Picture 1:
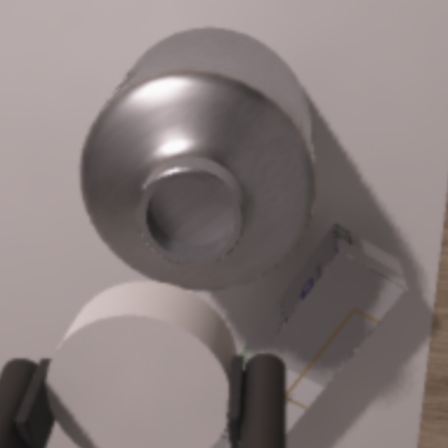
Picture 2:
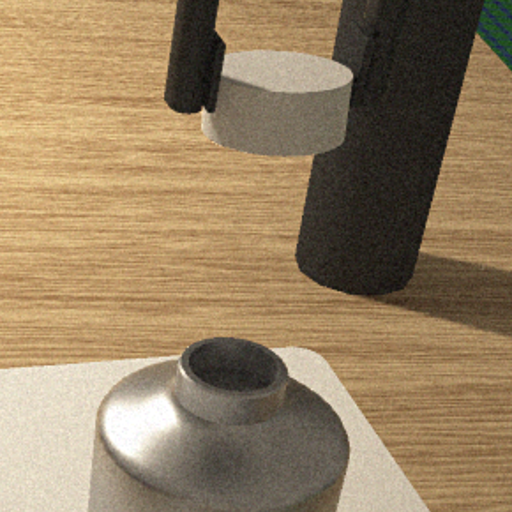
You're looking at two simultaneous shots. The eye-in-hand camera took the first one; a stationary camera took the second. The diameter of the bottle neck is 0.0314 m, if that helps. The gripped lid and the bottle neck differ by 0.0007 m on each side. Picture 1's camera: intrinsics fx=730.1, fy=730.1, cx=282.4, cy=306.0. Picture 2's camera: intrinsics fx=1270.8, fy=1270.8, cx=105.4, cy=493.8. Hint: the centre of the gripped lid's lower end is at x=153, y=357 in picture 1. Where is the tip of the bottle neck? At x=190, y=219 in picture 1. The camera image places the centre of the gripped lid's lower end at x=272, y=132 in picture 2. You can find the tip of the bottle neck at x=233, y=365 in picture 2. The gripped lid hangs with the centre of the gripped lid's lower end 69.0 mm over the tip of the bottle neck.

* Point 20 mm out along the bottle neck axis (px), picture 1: x=181, y=251
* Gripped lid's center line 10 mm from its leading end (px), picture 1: x=144, y=382
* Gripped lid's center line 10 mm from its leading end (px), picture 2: x=276, y=92
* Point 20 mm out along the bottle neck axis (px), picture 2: x=244, y=304
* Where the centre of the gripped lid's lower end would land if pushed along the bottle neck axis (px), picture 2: x=233, y=365
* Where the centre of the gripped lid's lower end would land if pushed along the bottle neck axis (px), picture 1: x=190, y=219
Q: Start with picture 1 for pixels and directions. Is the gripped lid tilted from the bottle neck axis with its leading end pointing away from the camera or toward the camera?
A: Away
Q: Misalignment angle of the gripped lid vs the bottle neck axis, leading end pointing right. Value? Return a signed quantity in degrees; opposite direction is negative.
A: 3
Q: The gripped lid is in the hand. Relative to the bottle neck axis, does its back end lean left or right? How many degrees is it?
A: Left, 3°
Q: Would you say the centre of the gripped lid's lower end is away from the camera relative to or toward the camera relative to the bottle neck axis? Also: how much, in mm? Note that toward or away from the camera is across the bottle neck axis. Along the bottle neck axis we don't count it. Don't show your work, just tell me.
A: Toward, 0.2 mm
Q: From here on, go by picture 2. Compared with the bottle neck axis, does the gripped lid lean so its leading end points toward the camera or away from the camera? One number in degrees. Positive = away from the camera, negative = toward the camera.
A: -4
